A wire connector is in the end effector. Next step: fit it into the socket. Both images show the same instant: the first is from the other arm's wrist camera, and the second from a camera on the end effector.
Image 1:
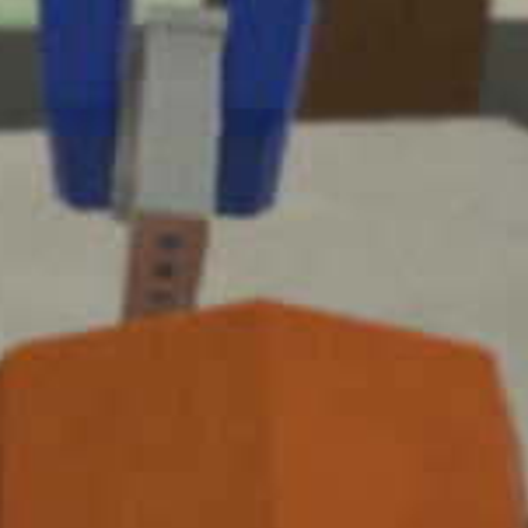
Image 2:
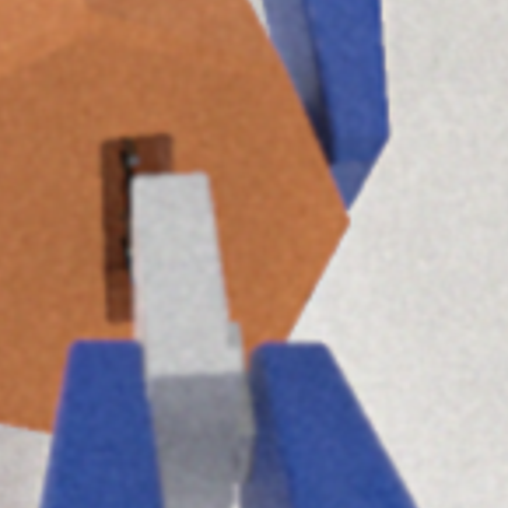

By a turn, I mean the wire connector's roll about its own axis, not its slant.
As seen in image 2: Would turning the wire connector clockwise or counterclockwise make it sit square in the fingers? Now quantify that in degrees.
5 degrees clockwise
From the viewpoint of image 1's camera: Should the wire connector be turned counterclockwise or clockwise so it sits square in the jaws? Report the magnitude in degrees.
5 degrees counterclockwise
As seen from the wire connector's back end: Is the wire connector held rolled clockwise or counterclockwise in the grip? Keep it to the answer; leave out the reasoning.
Counterclockwise
